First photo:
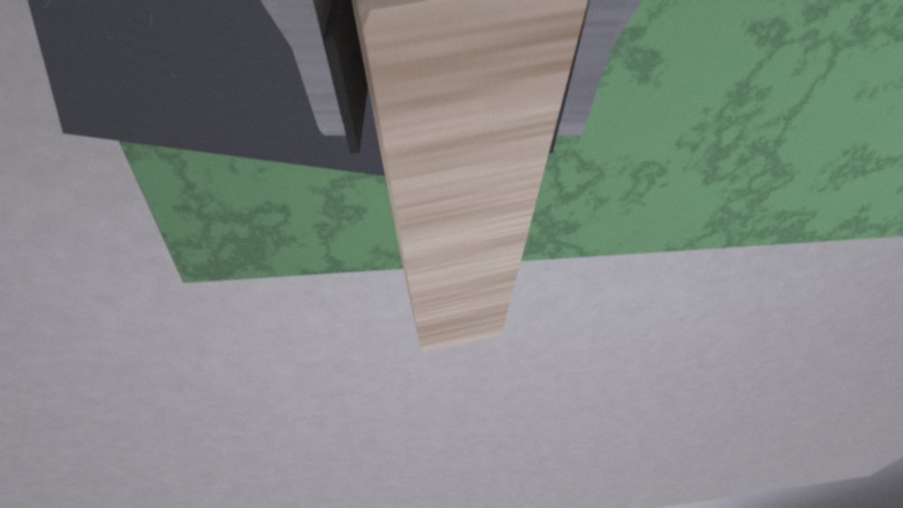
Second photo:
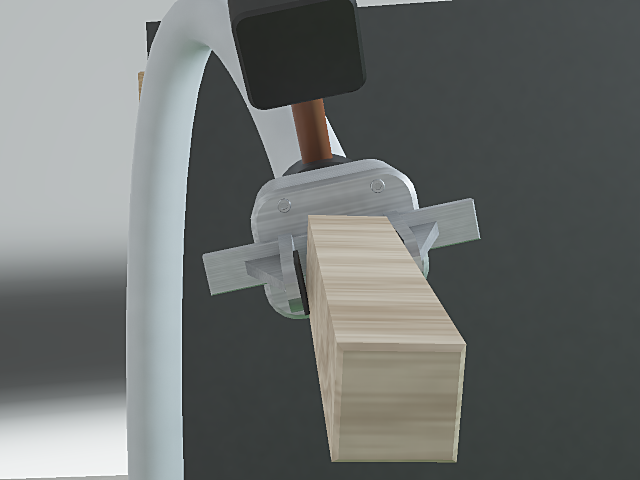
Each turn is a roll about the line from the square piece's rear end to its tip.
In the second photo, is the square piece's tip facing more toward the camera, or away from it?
Toward
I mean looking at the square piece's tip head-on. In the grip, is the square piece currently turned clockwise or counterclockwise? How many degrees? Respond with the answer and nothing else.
Clockwise, 14°
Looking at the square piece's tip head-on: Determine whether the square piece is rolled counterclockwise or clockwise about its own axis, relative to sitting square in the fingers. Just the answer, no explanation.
Clockwise
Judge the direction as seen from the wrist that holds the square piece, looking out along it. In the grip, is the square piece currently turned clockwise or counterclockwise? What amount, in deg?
Counterclockwise, 14°
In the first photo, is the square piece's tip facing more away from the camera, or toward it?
Away
